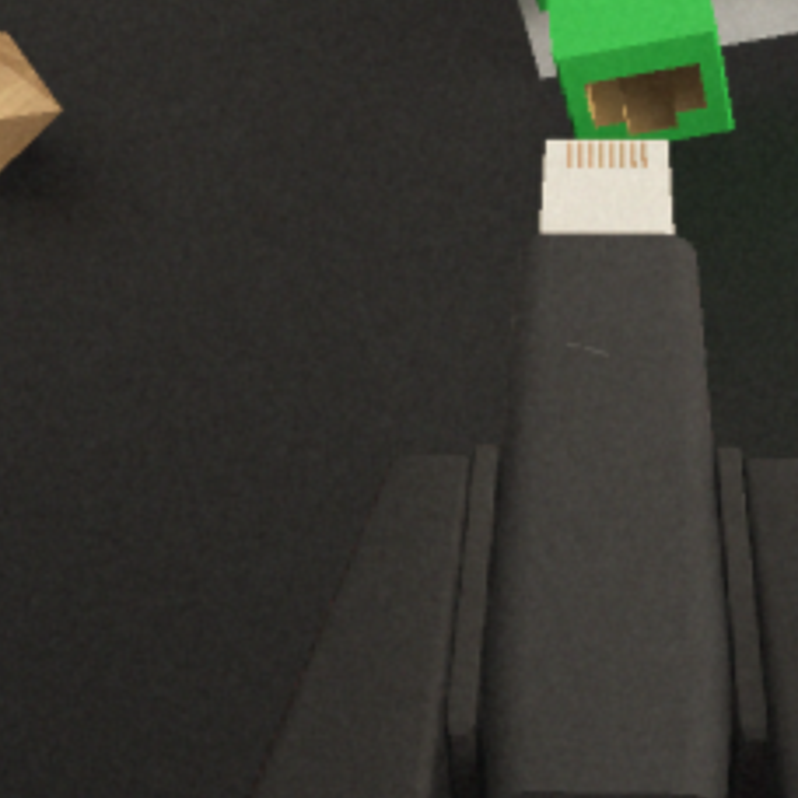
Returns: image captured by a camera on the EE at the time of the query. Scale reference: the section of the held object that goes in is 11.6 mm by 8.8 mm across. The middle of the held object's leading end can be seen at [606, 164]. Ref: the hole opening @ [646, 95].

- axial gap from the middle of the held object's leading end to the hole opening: 7.4 mm
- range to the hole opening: 13.1 cm

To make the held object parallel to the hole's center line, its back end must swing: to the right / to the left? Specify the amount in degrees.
right, 4 degrees

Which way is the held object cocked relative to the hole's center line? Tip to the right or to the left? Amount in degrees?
right, 4 degrees

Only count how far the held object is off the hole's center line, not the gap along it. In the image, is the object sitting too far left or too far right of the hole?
Left
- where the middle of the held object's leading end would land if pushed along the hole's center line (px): [600, 103]
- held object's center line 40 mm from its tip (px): [606, 599]

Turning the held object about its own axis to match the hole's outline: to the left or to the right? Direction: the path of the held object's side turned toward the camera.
left

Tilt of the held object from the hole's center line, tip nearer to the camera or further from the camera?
further

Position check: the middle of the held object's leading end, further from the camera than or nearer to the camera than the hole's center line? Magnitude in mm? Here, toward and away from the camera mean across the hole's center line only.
further, 0.2 mm
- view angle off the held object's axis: 43 degrees
